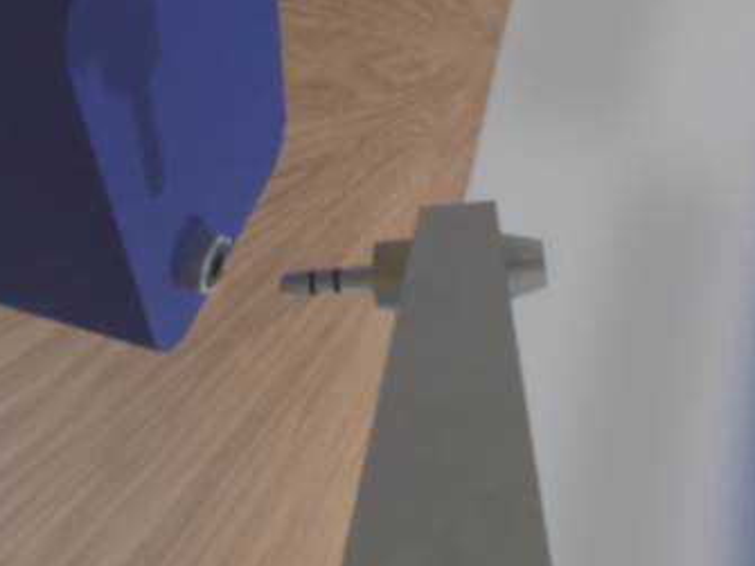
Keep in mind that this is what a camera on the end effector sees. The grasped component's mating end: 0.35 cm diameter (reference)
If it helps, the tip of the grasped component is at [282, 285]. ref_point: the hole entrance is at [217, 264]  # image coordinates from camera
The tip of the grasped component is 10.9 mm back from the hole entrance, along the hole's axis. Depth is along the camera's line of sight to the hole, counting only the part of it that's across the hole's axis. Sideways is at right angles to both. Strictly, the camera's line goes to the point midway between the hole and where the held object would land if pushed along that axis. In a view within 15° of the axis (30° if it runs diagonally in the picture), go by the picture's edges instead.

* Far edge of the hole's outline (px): [220, 265]
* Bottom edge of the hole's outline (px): [212, 277]
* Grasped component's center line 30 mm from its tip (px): [489, 267]
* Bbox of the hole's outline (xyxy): [210, 251, 222, 277]
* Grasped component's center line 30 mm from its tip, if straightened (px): [484, 341]
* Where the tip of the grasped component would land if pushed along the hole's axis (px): [212, 265]
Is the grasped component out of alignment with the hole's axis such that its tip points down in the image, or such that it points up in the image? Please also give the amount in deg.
Down, 19°
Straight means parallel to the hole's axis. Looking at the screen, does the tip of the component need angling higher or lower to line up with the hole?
Higher
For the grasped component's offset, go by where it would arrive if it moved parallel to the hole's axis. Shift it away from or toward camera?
Away
